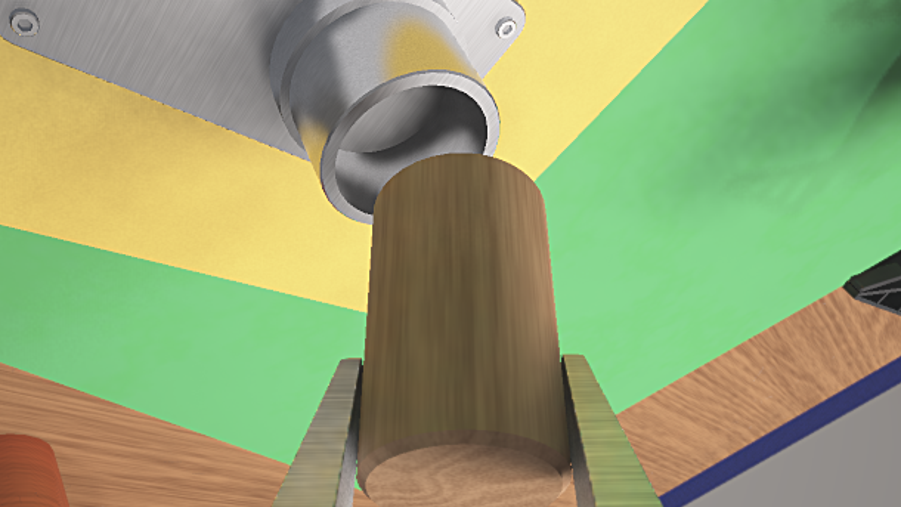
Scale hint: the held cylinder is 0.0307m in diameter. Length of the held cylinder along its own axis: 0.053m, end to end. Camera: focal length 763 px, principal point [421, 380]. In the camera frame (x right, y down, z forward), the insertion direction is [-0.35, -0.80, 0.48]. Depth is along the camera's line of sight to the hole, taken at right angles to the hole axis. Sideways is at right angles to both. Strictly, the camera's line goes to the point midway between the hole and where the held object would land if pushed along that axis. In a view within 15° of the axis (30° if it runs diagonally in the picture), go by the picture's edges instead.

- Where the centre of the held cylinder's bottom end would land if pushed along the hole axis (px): [414, 131]
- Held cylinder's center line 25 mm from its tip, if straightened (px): [516, 320]
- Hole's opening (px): [412, 156]
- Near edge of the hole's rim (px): [382, 100]

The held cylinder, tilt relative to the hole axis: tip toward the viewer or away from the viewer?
Away

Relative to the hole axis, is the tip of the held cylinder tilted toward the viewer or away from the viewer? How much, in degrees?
9° away
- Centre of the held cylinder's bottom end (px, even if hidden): [458, 214]
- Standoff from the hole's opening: 23 mm

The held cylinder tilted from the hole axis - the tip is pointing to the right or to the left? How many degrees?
20° right

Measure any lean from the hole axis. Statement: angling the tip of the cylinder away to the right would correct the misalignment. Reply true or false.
false
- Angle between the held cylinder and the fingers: 17°

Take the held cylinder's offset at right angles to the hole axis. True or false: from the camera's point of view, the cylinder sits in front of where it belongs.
True

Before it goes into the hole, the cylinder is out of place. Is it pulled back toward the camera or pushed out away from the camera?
Pulled back
